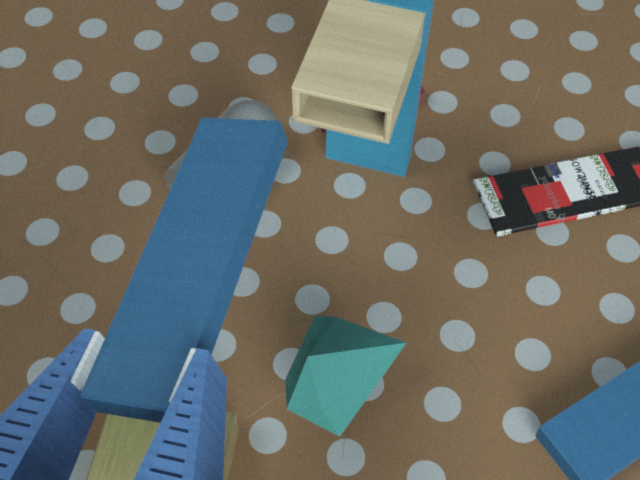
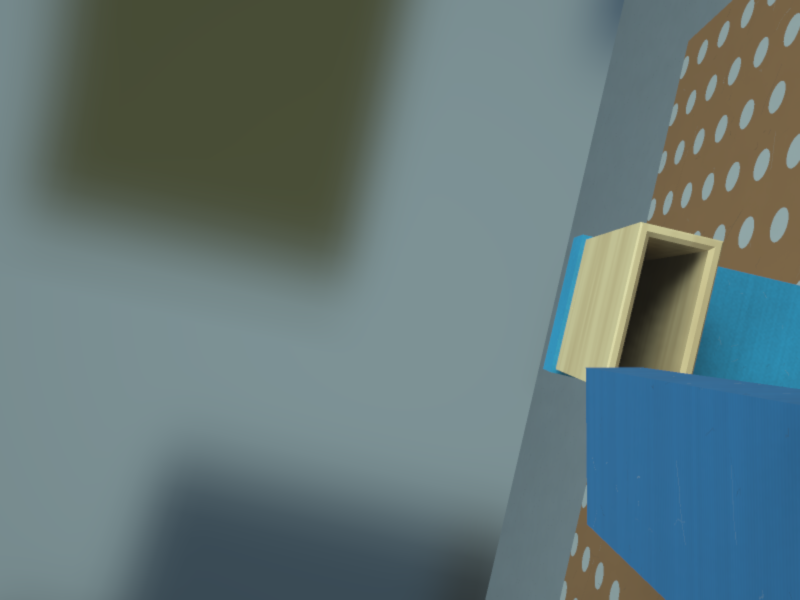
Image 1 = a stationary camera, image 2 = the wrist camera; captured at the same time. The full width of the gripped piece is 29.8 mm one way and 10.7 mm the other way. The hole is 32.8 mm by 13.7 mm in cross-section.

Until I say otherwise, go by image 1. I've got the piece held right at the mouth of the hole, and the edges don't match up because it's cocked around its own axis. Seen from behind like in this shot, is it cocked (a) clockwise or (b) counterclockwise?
b

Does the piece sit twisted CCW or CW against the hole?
It sits twisted 13° CCW.

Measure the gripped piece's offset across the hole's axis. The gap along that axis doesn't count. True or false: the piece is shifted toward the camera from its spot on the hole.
True

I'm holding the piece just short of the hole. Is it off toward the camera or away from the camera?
It's off toward the camera.

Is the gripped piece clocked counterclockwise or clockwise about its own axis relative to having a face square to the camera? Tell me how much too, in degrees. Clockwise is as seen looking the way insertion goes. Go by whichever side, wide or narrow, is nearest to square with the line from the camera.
Counterclockwise, 31°

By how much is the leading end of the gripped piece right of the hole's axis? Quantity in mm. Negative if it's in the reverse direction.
-30.1

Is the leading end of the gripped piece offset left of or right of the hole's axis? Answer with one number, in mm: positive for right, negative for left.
-30.1
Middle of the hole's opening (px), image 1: (340, 116)
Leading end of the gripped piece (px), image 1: (245, 128)
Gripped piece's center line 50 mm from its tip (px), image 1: (199, 244)
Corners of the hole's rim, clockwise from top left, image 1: (298, 94), (384, 114), (382, 138), (298, 118)
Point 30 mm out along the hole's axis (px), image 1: (317, 177)
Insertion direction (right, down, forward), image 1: [0.29, -0.80, 0.52]
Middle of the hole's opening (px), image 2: (663, 315)
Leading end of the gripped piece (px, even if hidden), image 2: (613, 445)
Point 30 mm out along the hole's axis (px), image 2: (716, 317)
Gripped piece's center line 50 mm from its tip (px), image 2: (718, 497)
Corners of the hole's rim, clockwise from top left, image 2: (650, 236), (710, 250), (676, 393), (616, 379)
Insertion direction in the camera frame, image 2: [0.00, 0.00, 1.00]
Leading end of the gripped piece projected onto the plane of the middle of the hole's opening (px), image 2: (583, 425)
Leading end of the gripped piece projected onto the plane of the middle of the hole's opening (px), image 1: (268, 78)

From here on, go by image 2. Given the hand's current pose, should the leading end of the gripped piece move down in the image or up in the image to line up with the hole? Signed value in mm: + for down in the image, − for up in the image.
-28.6

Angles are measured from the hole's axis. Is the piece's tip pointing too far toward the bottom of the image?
Yes

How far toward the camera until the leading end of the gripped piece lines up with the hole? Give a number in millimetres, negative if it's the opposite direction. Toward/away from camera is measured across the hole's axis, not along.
-9.9

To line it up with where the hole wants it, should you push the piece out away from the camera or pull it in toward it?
Push out
